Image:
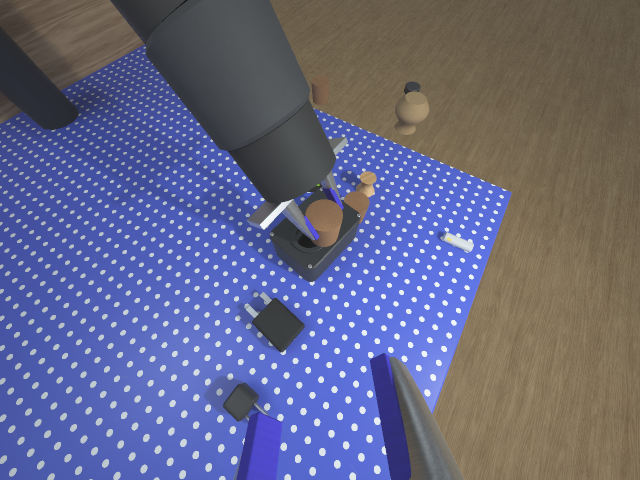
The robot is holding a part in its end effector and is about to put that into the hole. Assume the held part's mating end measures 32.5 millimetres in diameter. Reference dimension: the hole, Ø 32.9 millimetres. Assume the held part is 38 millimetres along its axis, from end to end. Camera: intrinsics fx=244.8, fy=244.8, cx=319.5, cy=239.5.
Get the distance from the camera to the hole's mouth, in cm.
29.0 cm
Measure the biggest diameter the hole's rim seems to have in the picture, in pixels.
28 px
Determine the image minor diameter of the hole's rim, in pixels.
24 px
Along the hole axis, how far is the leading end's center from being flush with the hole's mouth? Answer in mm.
Hard to tell from this far: probably 6 to 36 mm. A closer look would help.
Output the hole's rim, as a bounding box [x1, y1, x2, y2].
[295, 223, 323, 247]
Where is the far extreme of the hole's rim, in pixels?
(309, 223)
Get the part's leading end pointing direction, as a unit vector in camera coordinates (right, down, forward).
[0.01, 0.44, 0.90]
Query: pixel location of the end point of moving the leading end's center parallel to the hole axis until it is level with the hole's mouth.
(323, 245)
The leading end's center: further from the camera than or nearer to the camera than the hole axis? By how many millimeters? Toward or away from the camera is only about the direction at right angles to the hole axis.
nearer, 13 mm
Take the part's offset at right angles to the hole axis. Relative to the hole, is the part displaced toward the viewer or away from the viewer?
Toward the viewer
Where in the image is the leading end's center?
(323, 233)
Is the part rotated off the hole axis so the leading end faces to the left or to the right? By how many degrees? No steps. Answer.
right, 1°
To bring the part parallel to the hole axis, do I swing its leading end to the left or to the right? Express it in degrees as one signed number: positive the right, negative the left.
-1
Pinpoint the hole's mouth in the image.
(309, 235)
